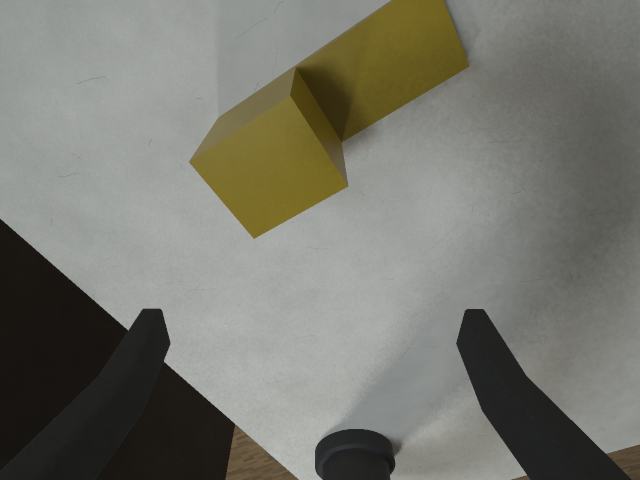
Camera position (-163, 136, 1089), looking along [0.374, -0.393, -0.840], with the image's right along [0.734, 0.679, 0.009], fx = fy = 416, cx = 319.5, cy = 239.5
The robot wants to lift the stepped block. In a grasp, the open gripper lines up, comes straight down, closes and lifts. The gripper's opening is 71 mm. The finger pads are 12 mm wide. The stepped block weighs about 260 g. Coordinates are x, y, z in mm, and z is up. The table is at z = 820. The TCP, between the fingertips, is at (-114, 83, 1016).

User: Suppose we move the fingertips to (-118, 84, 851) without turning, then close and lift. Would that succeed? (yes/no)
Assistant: no

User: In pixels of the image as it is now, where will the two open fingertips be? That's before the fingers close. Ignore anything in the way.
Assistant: (249, 114) and (373, 115)

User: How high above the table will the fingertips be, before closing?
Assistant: 31 mm
